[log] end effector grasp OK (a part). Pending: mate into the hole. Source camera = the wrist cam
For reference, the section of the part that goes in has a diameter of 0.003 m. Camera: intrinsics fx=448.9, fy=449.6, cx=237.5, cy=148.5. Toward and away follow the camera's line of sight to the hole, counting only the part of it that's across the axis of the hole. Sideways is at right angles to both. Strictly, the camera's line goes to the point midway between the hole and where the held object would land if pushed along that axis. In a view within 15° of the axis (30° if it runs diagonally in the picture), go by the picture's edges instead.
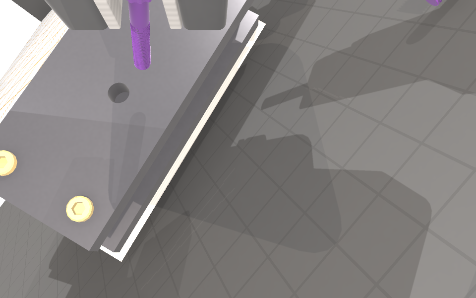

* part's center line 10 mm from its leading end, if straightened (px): (129, 35)
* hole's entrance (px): (118, 92)
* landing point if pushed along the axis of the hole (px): (151, 82)

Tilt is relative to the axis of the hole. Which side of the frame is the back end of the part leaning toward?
Right

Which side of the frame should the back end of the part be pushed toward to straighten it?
Left
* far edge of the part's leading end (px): (138, 56)

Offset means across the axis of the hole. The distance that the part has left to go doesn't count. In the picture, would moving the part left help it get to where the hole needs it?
Yes

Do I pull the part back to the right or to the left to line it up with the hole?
left
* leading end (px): (142, 63)
